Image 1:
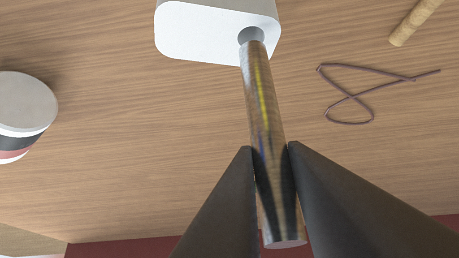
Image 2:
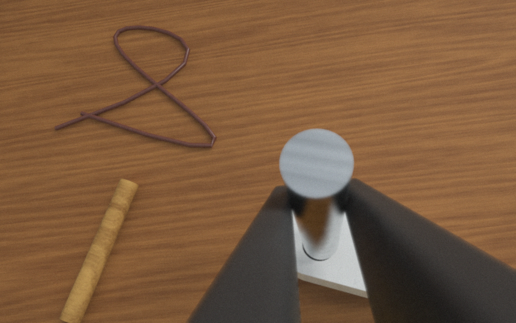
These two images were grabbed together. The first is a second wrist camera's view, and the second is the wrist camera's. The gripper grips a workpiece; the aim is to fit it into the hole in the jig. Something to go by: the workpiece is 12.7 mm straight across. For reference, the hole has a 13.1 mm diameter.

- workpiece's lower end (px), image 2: (320, 241)

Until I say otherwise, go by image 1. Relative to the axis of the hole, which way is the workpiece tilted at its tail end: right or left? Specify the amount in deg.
right, 2°

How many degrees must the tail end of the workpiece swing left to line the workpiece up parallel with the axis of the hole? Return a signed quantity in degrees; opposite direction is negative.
+2
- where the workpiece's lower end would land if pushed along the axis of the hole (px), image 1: (250, 36)

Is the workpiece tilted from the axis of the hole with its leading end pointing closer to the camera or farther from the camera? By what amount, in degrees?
closer, 1°

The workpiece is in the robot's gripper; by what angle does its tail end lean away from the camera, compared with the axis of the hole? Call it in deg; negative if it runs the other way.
+1
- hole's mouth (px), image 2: (319, 243)
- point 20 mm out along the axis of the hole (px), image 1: (254, 68)
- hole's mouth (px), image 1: (251, 37)
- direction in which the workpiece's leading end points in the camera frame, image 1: [-0.07, -0.84, 0.54]
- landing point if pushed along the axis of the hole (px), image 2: (319, 246)
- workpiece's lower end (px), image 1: (252, 51)
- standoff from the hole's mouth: 10 mm
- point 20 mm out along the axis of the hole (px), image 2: (320, 234)
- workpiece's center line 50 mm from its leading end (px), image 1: (269, 148)
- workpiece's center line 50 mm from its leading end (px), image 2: (318, 207)
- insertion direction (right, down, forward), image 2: [0.12, 0.34, 0.93]

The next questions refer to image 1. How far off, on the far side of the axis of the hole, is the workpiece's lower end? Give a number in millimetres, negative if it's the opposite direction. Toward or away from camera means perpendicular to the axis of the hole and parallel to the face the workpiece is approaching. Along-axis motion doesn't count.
-1
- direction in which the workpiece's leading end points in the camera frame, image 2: [0.15, 0.35, 0.92]
